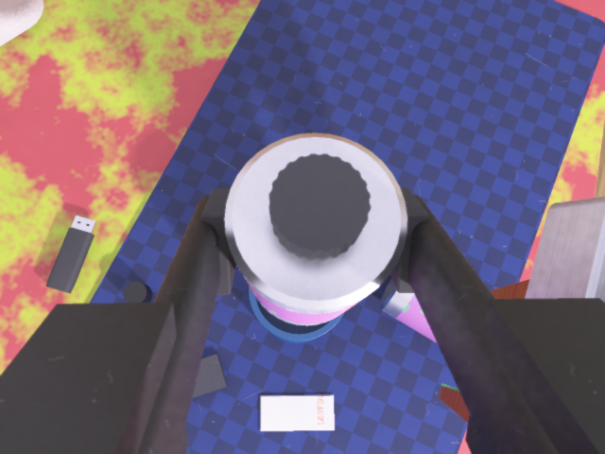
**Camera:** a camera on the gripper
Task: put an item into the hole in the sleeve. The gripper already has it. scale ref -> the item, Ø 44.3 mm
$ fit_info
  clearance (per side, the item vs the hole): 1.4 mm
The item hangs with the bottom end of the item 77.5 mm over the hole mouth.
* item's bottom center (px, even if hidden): (305,267)
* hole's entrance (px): (298,289)
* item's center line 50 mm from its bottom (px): (311,240)
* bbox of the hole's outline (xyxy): [254, 246, 342, 334]
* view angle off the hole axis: 7°
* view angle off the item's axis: 9°
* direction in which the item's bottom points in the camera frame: [-0.03, 0.24, 0.97]
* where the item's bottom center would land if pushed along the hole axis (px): (300,291)
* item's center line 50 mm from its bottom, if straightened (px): (312,240)
